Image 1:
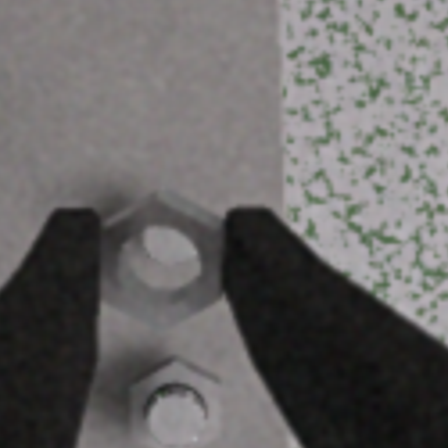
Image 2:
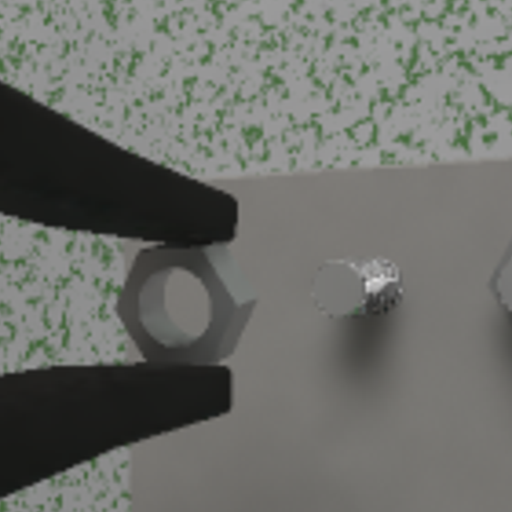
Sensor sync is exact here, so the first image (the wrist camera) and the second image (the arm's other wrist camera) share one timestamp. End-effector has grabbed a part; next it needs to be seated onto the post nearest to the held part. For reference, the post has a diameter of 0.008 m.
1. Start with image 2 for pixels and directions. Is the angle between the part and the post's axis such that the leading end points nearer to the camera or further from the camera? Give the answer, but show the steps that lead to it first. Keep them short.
If it were straight, the part would be seen about 32° from end-on
It's seen about 24° from end-on
Its back end leans 32 - 24 = 8° nearer to the camera, so its leading end points further from the camera
So: Further
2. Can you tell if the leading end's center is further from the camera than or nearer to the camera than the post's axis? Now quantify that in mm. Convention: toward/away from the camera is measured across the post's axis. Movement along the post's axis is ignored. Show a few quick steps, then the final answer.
Leading end at (198,298), post at (337,288)
Gap along the axis ≈ 33.1 mm
Pushed straight on, it lands at (329,289)
Its miss has a component of 8.5 px further from the camera
Scale that way ≈ 6.8 px/mm
Offset = 8.5 / 6.8 = 1.2 mm
So: Further, 1.2 mm
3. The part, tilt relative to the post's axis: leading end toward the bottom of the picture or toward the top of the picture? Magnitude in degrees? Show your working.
Leading end at (198,298)
10 mm back along its center line: (162,311)
If it were straight, that would be at (149,302)
The difference has a component of 10.0 px toward the bottom of the picture
At about 9.35 px/mm, that's 10.0 / 9.35 = 1.1 mm
Its back end leans asin(1.1 / 10) = 6° that way, so its leading end points toward the top of the picture
So: Up, 6 deg
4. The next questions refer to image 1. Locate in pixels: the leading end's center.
(166,251)
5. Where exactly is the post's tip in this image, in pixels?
(171,238)
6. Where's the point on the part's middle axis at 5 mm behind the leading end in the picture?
(160,262)
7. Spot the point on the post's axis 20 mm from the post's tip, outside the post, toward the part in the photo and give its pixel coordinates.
(168,251)
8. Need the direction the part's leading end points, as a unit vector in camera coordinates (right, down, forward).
[0.16, -0.02, 0.99]
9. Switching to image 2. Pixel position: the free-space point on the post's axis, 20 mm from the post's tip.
(264,293)
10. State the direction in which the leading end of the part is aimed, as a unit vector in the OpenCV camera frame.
[0.42, -0.11, 0.90]
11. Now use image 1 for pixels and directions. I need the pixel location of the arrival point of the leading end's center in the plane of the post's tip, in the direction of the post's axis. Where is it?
(170,229)
